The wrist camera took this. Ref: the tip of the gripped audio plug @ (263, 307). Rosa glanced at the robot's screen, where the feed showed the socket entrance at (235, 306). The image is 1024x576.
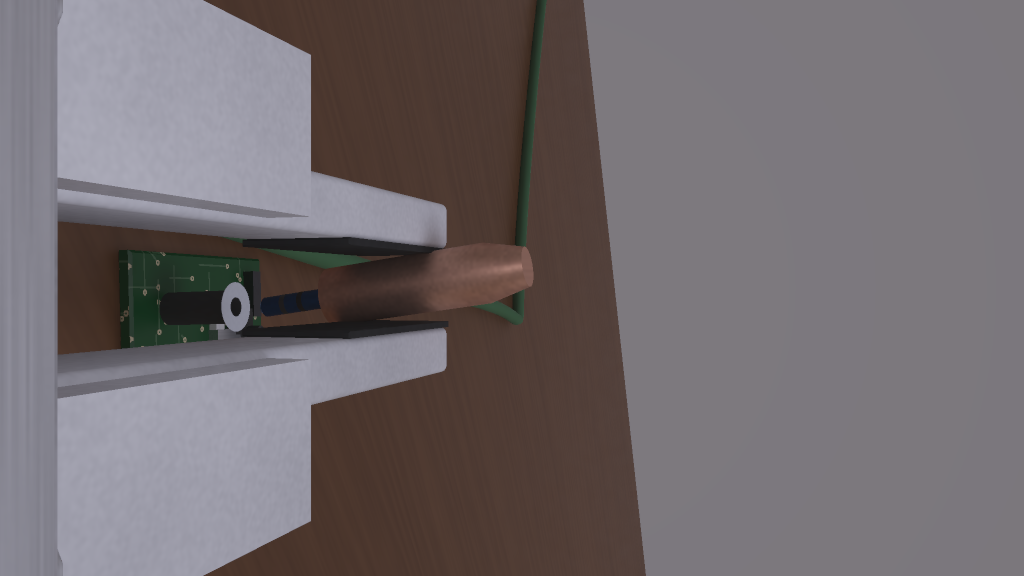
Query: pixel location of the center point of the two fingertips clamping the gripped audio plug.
(404, 287)
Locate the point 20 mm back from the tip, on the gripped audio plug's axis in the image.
(363, 292)
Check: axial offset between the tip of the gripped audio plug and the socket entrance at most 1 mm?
no
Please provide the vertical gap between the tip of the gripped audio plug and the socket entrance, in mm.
13.2
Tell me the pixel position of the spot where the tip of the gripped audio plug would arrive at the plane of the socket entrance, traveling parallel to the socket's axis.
(199, 309)
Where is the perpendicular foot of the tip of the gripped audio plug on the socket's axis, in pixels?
(296, 305)
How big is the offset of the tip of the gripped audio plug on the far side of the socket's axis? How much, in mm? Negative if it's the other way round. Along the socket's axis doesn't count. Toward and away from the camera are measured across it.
-11.6
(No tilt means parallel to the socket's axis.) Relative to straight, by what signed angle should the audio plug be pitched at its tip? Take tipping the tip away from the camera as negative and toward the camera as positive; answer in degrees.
+2°
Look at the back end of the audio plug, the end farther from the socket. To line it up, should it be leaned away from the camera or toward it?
Away
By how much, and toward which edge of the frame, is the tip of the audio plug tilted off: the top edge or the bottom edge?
6° toward the bottom edge
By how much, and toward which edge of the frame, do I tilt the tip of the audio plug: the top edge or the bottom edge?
6° toward the top edge
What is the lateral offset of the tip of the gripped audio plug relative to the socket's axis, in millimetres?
11.6
